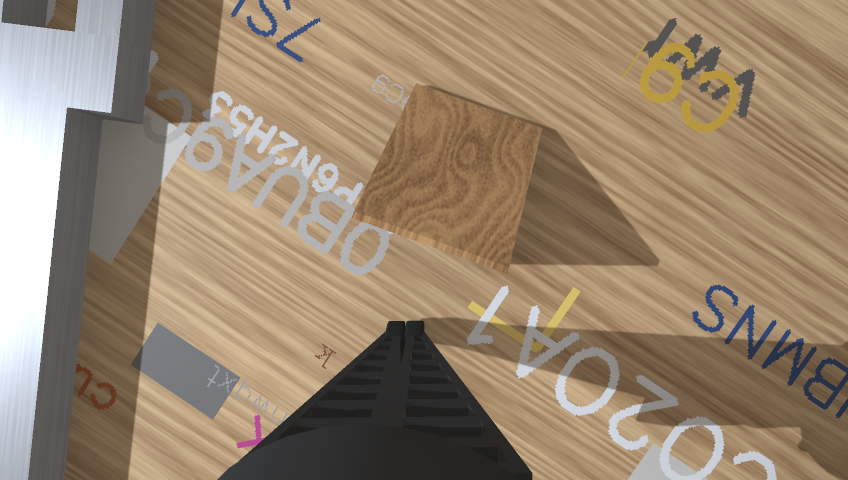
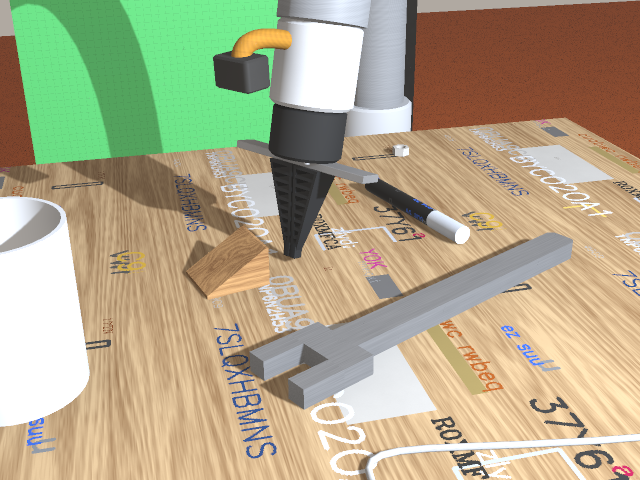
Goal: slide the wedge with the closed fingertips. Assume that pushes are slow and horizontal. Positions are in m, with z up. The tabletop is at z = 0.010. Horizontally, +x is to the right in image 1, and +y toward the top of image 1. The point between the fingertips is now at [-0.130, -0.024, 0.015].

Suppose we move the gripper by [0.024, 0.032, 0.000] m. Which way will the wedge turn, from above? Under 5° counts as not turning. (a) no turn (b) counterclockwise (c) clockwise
b
